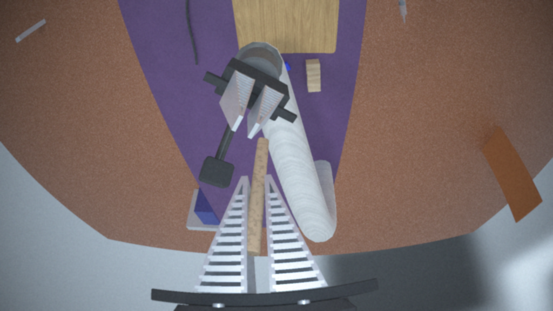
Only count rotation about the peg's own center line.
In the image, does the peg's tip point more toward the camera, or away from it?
away
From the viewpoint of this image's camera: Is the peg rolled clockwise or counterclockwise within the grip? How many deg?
17 deg clockwise
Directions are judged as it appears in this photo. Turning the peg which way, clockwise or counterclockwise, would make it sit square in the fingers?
counterclockwise
